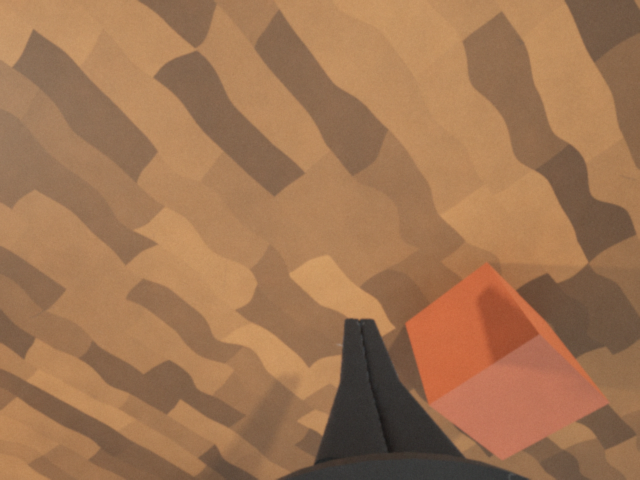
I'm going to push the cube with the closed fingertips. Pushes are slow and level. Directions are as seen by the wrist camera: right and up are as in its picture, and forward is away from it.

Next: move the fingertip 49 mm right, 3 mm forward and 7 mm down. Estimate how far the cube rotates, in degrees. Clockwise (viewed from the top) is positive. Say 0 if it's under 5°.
24

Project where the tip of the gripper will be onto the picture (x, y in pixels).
(517, 344)
